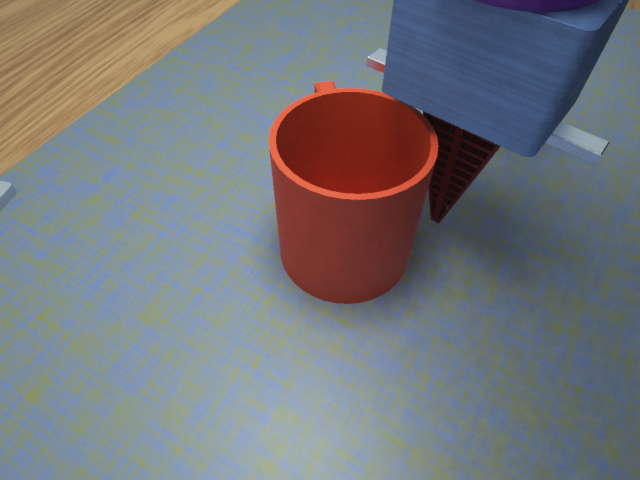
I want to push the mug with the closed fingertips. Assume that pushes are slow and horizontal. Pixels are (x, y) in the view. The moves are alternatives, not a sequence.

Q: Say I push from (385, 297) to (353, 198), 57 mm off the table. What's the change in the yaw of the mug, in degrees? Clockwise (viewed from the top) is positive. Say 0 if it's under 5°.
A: 0

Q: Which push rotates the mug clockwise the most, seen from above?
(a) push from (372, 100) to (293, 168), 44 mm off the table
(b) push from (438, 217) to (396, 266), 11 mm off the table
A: (b)

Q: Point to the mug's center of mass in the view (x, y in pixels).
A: (345, 201)
